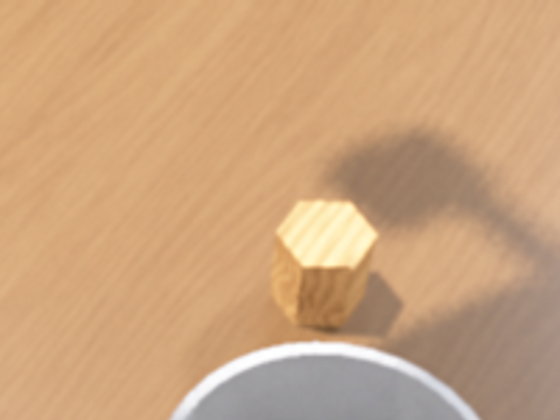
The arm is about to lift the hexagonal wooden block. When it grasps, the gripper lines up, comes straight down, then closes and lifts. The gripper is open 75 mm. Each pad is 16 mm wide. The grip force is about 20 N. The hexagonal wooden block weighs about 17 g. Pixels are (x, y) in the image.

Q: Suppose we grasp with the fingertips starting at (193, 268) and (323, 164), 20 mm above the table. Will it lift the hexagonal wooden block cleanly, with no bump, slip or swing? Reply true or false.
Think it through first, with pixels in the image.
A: Way in: clear.
Between the pads: nothing. They close 6 mm to the side of it.
Answer: false
